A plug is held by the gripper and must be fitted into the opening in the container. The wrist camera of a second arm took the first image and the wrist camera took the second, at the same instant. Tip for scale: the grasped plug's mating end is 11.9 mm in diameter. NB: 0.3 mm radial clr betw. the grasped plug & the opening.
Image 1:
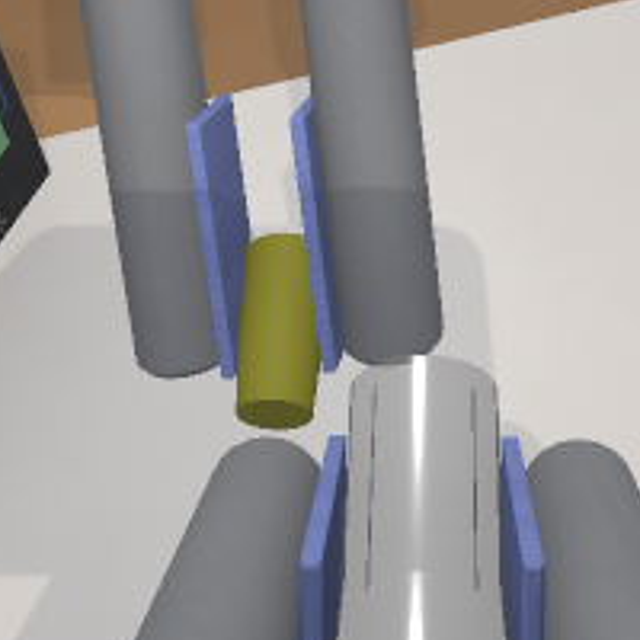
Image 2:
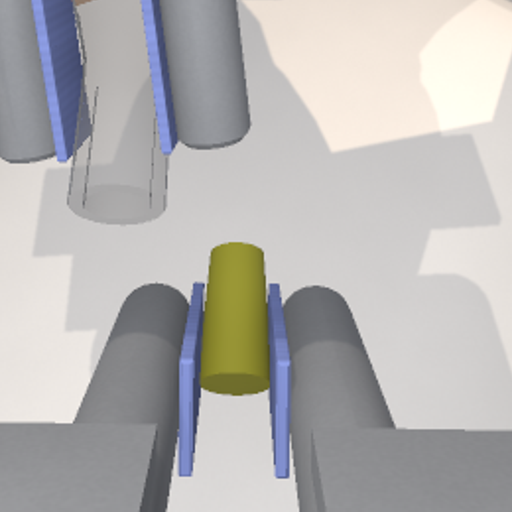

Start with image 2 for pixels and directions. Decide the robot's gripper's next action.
Tilt the plug's tail end 4° further from the camera, pivoting on its leading end. Move the plug 2.3 cm to the left and 1.1 cm nearer to the camera. Then push it straight in.
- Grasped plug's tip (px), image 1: (274, 415)
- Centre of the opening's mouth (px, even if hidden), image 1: (424, 391)
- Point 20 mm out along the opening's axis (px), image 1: (425, 254)
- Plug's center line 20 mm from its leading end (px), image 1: (286, 281)
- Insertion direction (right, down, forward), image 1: [0.00, 0.74, -0.67]
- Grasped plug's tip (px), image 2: (237, 254)
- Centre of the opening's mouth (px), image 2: (116, 205)
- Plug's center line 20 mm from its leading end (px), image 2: (235, 359)
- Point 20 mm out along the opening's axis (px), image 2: (107, 315)
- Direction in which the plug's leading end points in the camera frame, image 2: [0.02, -0.77, 0.64]
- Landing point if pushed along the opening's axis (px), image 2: (237, 231)
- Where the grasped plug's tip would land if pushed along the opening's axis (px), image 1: (271, 447)
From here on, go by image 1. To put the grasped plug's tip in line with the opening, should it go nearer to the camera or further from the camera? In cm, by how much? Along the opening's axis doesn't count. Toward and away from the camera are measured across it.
Nearer, 1.7 cm
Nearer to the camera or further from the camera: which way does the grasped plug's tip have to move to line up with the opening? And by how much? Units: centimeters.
Nearer, 1.7 cm
